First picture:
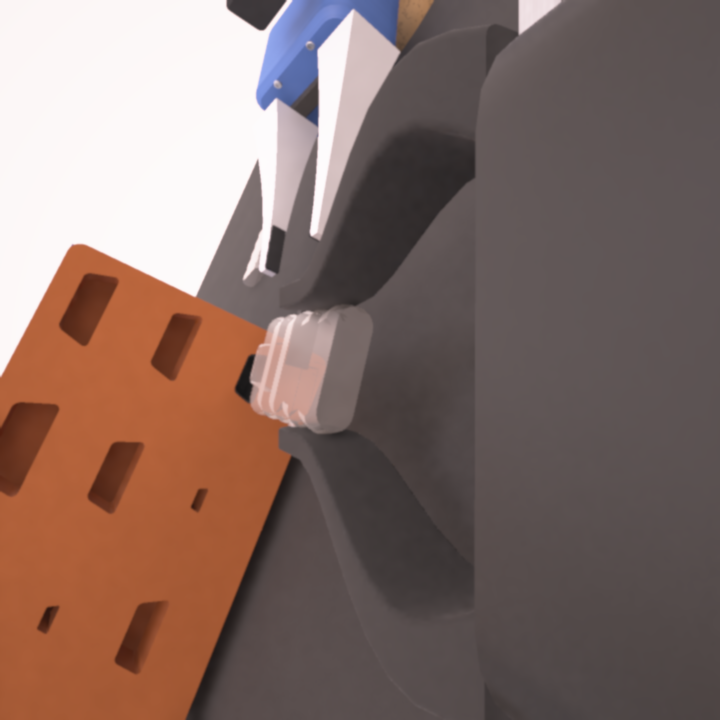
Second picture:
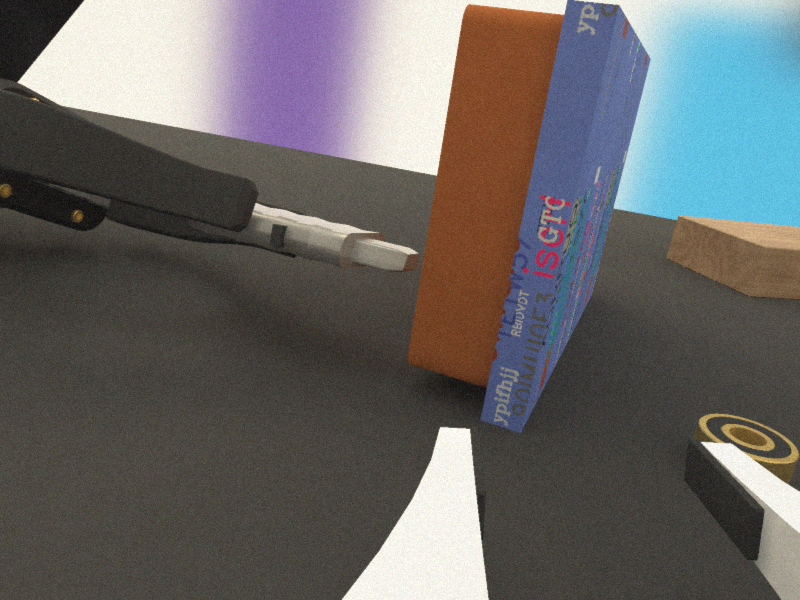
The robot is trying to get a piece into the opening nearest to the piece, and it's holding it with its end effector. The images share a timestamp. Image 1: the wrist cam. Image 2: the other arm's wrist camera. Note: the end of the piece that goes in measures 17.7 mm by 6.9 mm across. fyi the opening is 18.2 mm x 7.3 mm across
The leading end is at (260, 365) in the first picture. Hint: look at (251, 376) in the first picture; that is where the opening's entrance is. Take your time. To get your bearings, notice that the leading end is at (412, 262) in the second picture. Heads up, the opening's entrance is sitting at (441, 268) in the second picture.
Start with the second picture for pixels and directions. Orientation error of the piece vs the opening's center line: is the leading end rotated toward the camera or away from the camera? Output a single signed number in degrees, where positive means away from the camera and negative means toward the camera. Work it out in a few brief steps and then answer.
Leading end at (412, 262)
50 mm back along its center line: (271, 227)
If it were straight, that would be at (271, 227)
The difference has a component of 0.0 px toward the camera
At about 1.6 px/mm, that's 0.0 / 1.6 = 0.0 mm
Its rear end leans asin(0.0 / 50) = 0° that way
So: 0

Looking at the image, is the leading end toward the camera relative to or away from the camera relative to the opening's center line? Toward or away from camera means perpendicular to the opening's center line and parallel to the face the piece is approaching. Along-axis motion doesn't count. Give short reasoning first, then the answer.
The second picture: leading end at (412, 262), opening at (441, 268)
The first picture: leading end at (260, 365), opening at (251, 376)
Let g be the gap along the axis, d the offset away from the second picture's camera, and s the offset downward in the second picture
s ≈ 0.5 mm
In the second picture it looks 9.0 mm out along the axis: 0.96 g - 0.28 d = 9.0
In the first picture it looks -4.4 mm across the axis (down is positive): 1.0 d + 0.01 s = -4.4
Solving: g = 8.1 mm, d = -4.4 mm
So: Toward

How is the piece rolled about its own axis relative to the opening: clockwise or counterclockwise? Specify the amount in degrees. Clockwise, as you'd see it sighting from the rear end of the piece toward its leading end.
Counterclockwise, 9°

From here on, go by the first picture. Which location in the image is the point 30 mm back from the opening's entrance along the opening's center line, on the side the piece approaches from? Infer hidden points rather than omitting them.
(276, 379)

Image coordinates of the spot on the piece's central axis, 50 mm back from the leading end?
(312, 367)

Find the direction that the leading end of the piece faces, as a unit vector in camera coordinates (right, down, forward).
[-0.46, 0.00, 0.89]

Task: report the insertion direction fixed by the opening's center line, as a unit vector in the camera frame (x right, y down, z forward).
[-0.46, 0.00, 0.89]

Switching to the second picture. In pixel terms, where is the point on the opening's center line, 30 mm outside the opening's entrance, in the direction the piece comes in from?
(353, 246)

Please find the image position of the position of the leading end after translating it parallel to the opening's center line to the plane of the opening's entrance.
(436, 268)

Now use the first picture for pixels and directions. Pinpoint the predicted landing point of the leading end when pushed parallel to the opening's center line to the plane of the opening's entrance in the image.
(254, 365)
